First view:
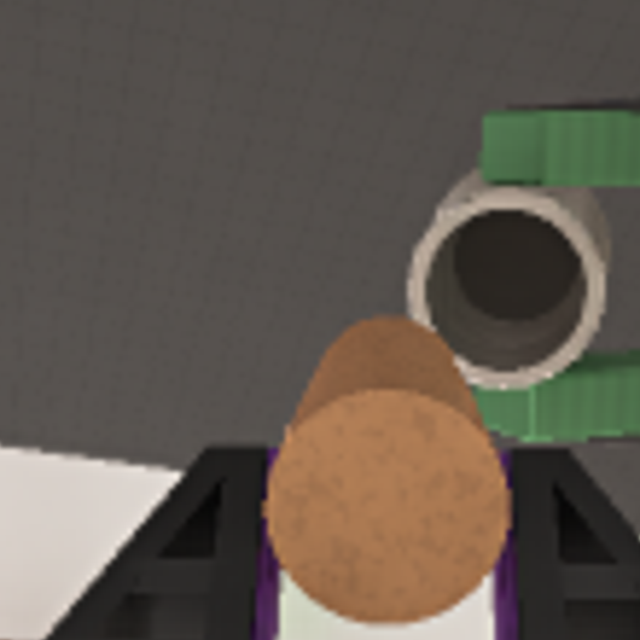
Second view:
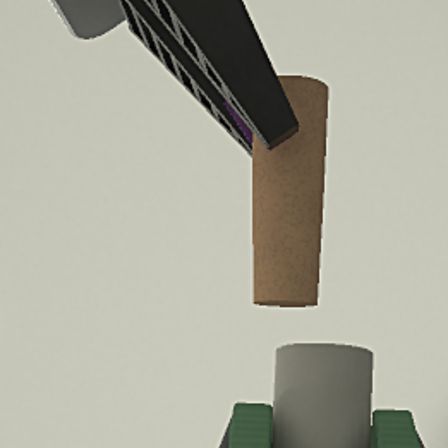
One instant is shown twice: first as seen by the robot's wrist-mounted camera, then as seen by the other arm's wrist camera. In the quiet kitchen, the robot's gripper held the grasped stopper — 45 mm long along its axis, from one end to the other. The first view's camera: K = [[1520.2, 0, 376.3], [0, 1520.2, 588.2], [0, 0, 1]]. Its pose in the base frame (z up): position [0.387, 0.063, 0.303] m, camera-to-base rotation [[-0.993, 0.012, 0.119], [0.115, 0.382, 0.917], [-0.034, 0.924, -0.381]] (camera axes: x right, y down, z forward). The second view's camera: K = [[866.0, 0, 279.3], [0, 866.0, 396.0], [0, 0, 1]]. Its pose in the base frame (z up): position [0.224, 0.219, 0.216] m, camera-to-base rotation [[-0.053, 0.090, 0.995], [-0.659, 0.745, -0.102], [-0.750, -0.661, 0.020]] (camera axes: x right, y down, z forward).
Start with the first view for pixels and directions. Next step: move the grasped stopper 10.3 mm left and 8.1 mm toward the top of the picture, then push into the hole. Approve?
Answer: No. That move goes the wrong way. Swing the grasped stopper's tail end 5.8° left, pivoting on its tip. Shift the grasped stopper 10.3 mm right and 8.1 mm toward the top of the picture. Then guide it straight in.
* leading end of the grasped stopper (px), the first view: x=388, y=389
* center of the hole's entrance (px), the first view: x=505, y=291
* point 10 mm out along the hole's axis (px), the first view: x=502, y=301
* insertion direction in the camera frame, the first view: [0.11, -0.28, 0.95]
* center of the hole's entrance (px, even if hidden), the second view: x=324, y=350
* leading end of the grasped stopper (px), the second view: x=285, y=303
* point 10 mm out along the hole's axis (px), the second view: x=326, y=300
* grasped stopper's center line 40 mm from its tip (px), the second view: x=290, y=112
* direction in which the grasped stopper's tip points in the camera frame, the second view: [-0.03, 1.00, 0.01]
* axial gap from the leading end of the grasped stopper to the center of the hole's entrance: 11.0 mm
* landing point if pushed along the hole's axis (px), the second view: x=282, y=355
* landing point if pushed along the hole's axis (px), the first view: x=400, y=372

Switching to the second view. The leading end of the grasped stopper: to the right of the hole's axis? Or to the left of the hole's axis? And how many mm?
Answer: left, 8.4 mm
